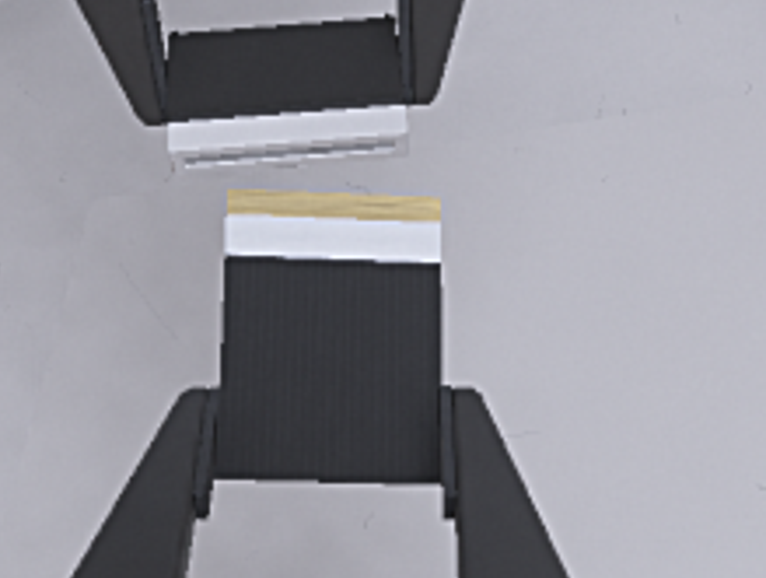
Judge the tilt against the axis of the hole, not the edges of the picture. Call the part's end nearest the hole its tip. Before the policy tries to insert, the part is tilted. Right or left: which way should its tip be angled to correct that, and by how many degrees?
Left, 4.4 degrees
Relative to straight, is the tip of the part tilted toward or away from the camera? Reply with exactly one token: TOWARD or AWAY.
TOWARD
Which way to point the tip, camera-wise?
Away from the camera.
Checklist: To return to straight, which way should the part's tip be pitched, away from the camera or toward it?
The tip should be pitched 9.3° away from the camera.
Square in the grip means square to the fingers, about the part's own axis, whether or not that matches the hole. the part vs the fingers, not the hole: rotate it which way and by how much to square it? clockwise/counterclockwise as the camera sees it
counterclockwise, 5.9°
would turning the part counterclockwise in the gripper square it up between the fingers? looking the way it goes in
yes
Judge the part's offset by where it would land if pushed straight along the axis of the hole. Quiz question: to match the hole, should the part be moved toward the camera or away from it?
Away from it
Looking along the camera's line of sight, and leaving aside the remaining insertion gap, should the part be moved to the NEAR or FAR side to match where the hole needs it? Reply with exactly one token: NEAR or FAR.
FAR
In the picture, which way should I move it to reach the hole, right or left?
left
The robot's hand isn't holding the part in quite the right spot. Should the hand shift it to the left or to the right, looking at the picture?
It should shift it to the left.
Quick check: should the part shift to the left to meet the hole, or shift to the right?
It should shift to the left.
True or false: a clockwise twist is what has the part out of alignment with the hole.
True
